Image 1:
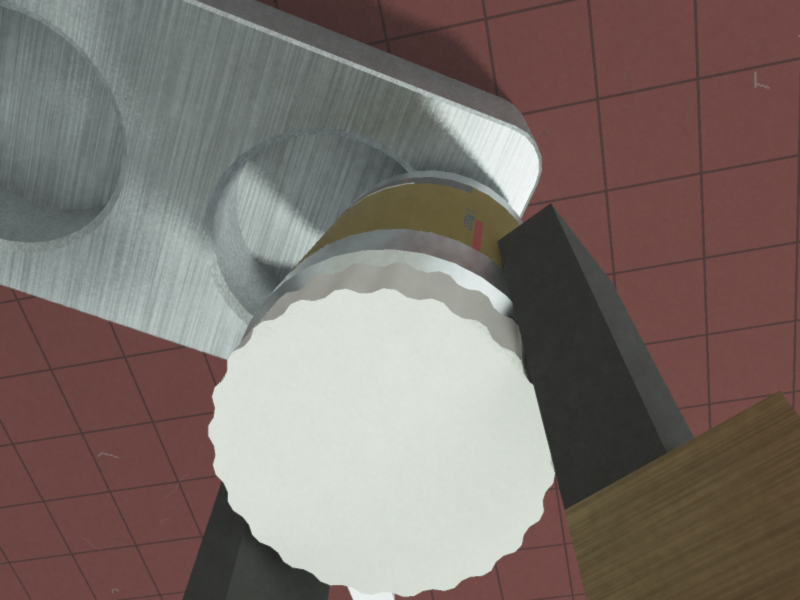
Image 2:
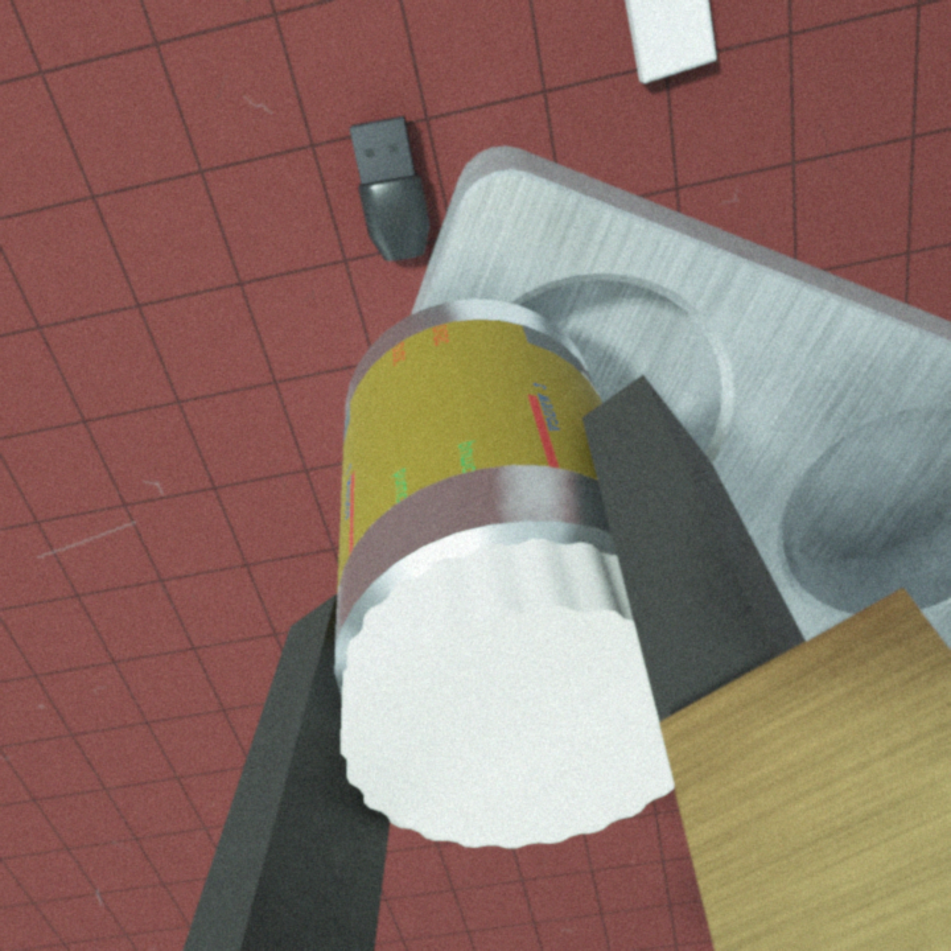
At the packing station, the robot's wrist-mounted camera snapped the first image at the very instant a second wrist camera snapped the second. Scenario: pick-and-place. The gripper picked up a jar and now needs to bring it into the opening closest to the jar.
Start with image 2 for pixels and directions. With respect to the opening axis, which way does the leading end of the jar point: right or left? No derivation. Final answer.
Left
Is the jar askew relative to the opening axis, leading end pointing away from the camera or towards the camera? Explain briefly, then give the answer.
Leading end at [469, 410]
50 mm back along its center line: [498, 568]
If it were straight, that would be at [470, 540]
The difference has a component of 33.8 px away from the camera
At about 5.15 px/mm, that's 33.8 / 5.15 = 6.6 mm
Its back end leans asin(6.6 / 50) = 8° that way, so its leading end points towards the camera
Final answer: Towards
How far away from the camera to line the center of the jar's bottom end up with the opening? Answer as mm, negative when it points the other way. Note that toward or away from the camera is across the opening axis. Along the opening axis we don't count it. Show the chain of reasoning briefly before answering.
Image 2: leading end at [469, 410], opening at [591, 413]
Image 1: leading end at [430, 274], opening at [325, 250]
Let g be the gap along the axis, d the offset away from image 2's camera, and s the offset to the right in image 2
s ≈ -25.7 mm
In image 2 it looks -8.3 mm out along the axis: 0.44 g + 0.89 d + 0.14 s = -8.3
In image 1 it looks -2.7 mm out along the axis: 0.4 g - 0.79 d + 0.45 s = -2.7
Solving: g = 5.9 mm, d = -8.2 mm
Final answer: 8.2
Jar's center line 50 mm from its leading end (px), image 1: [406, 356]
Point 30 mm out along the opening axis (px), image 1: [307, 303]
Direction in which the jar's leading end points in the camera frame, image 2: [-0.09, -0.59, 0.80]
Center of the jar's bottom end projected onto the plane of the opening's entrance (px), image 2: [469, 398]
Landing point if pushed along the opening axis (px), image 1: [430, 264]
